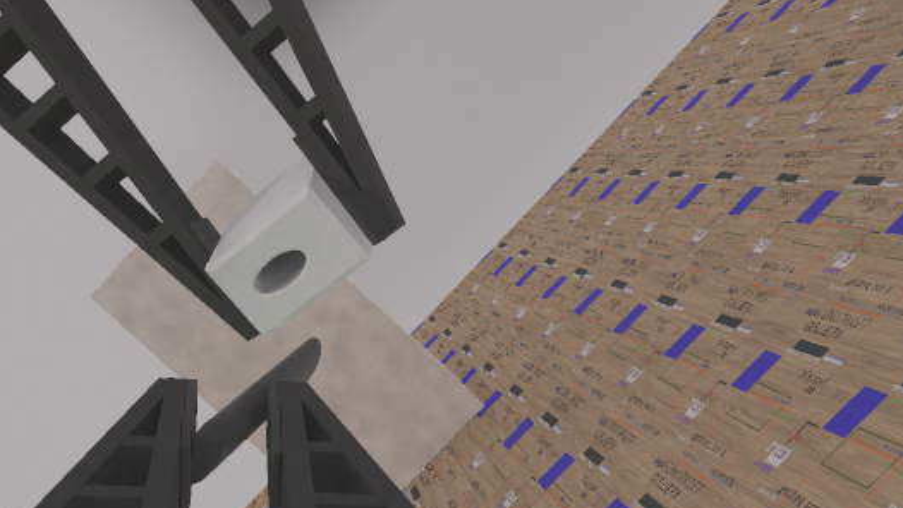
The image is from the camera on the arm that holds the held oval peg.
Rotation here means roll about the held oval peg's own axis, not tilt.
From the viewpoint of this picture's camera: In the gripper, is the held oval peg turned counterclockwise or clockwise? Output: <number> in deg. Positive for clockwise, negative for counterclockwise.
23
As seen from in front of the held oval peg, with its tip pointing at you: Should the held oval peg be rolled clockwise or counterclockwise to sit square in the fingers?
clockwise
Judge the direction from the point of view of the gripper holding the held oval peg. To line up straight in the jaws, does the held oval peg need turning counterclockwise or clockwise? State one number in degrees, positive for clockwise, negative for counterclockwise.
-23
